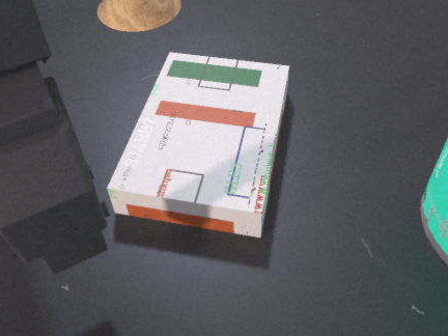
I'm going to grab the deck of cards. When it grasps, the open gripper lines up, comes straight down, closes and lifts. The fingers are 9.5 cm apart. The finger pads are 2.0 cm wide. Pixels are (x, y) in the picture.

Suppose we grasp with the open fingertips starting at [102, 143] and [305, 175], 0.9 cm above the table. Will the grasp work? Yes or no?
Yes
